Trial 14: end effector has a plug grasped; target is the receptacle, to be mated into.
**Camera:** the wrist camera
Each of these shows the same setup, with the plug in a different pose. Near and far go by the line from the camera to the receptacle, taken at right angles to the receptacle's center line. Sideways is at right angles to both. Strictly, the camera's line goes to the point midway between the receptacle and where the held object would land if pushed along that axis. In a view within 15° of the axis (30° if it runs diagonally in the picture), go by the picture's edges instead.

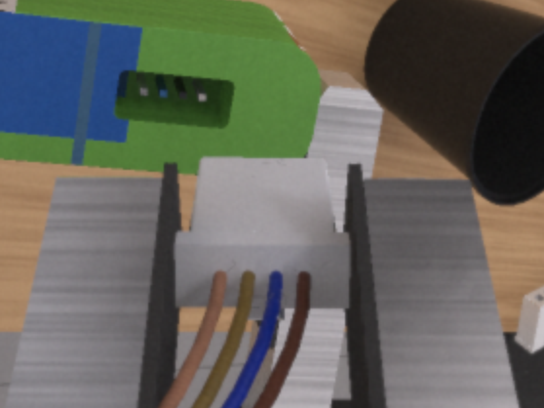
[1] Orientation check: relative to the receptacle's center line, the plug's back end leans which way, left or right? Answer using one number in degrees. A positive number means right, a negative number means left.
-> -10.1
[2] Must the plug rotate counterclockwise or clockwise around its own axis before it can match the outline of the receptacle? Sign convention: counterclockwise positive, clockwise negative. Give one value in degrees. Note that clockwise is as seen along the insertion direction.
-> -9.5
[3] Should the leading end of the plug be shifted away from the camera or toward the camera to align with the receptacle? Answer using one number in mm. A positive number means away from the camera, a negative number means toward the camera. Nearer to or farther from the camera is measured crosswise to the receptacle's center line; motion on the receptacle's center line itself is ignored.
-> -4.4
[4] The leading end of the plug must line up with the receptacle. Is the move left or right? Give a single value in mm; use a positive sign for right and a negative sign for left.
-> -5.0
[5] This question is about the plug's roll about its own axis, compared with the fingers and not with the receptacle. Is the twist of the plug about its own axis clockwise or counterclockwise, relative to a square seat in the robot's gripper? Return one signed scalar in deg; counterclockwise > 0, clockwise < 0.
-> 0.0
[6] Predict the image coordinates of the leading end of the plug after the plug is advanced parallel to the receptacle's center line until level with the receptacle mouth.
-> (235, 119)
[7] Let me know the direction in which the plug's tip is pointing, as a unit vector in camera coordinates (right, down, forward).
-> [0.01, -0.24, 0.97]
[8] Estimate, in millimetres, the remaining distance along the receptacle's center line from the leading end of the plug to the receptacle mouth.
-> 14.8 mm

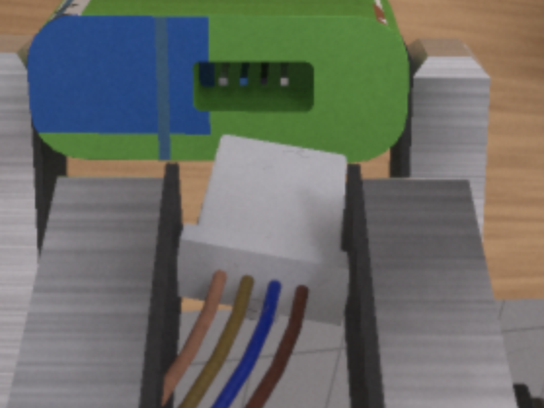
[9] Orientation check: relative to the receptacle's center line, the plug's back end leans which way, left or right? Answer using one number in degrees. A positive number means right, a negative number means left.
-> -3.9
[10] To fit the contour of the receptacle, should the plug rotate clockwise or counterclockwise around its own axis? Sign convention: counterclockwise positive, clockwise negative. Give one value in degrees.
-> 8.3
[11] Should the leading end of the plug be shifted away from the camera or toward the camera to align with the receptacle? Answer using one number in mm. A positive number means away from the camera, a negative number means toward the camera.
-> -3.2
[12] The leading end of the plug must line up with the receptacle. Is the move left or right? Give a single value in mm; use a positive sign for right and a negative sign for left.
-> -3.0
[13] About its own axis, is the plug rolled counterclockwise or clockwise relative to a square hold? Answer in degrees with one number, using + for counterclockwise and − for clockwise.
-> -7.8
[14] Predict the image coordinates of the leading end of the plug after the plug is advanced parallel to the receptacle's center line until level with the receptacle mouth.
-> (281, 119)
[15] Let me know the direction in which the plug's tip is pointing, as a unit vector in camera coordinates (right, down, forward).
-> [0.11, -0.36, 0.93]
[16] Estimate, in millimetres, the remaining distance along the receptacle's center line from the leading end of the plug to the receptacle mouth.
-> 10.5 mm

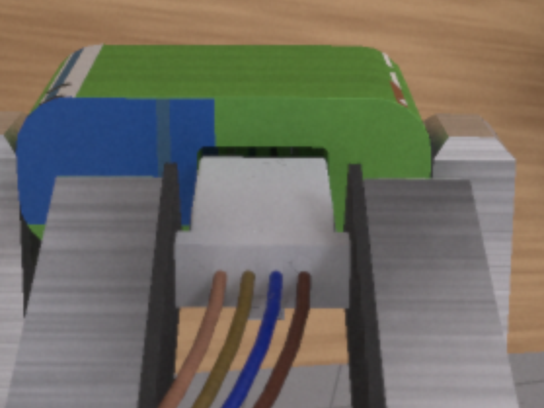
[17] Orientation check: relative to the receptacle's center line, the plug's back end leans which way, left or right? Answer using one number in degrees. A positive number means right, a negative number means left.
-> 0.0
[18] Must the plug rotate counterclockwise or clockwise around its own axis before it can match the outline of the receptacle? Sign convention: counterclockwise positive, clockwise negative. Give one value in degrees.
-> 0.0
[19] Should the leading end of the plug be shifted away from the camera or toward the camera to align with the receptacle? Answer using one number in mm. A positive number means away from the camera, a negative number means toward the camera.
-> 0.0
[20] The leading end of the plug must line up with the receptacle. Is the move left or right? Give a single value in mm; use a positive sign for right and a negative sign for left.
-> 0.0
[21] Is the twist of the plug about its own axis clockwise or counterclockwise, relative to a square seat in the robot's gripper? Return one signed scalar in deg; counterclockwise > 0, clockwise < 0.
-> 0.0
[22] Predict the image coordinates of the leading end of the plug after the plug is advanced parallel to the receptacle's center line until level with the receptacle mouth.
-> (262, 173)
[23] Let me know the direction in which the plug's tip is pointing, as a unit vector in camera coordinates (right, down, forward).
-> [0.01, -0.24, 0.97]
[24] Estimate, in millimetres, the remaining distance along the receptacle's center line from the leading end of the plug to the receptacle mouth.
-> 1.4 mm

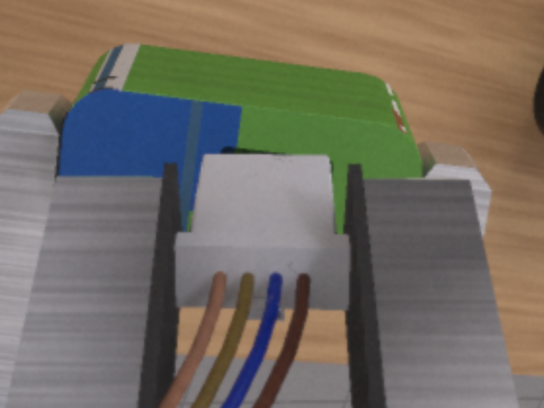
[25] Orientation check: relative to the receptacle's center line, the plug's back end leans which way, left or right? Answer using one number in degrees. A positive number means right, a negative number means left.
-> -1.1
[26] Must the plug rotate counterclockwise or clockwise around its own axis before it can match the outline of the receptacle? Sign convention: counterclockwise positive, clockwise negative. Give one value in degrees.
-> -7.4
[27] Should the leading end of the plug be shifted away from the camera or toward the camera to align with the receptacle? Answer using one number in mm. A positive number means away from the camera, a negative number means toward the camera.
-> 6.0
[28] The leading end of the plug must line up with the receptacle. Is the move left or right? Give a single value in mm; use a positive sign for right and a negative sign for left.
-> 0.8
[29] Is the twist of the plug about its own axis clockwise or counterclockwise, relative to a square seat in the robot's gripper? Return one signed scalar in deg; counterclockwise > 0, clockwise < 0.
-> 0.0
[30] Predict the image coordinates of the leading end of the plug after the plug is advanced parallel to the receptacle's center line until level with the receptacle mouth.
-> (265, 120)
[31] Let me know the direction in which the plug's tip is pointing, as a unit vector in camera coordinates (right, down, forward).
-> [0.03, -0.27, 0.96]
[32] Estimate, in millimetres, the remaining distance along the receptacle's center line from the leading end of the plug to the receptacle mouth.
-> 13.8 mm

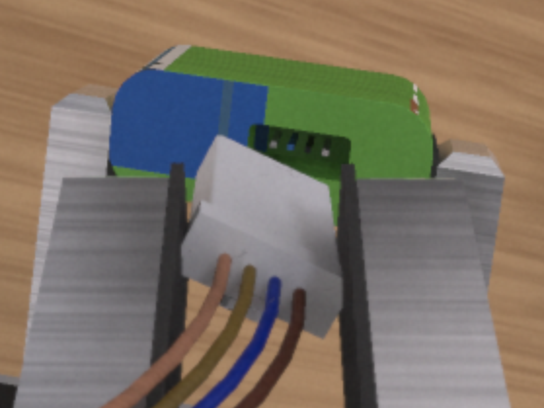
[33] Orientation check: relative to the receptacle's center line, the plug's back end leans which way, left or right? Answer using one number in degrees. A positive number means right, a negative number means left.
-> 9.6
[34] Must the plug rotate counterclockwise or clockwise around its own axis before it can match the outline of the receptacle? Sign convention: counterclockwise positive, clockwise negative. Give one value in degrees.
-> 20.5
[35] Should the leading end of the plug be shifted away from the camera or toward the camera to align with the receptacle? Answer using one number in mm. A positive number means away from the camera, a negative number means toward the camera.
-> 4.3
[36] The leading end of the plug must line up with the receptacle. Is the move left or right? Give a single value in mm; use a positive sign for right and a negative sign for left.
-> 2.1
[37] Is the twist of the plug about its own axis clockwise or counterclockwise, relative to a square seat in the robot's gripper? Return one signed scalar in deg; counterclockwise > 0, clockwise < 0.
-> -26.6
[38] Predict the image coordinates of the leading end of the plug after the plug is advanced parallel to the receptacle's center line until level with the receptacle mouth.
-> (294, 111)
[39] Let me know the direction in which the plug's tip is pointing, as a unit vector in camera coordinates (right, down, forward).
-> [0.01, -0.24, 0.97]
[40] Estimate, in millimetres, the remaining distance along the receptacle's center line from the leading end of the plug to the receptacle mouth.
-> 25.8 mm

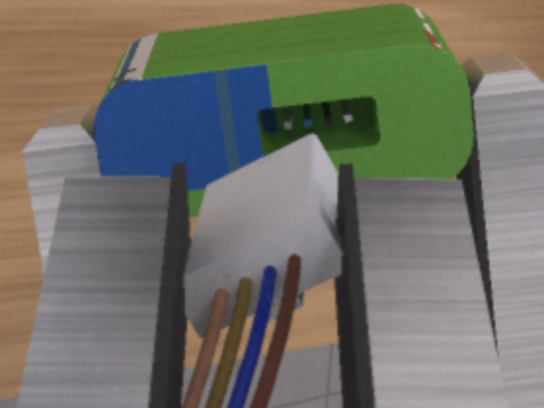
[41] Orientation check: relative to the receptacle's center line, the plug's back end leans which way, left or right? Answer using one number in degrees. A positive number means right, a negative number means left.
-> -3.7
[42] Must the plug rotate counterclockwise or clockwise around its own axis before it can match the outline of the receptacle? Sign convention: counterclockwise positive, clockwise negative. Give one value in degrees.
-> -21.7
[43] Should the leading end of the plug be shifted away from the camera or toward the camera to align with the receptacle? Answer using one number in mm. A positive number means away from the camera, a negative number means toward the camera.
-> -0.3
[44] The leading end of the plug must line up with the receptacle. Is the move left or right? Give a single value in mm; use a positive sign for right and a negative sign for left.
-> 4.7
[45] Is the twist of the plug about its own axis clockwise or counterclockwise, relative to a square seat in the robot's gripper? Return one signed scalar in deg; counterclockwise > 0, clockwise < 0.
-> 29.3
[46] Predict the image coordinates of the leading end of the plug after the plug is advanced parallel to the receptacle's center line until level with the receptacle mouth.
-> (270, 134)
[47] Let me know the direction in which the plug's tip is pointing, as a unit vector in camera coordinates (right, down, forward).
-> [0.07, -0.25, 0.97]
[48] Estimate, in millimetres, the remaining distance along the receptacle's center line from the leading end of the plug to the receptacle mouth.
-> 10.7 mm
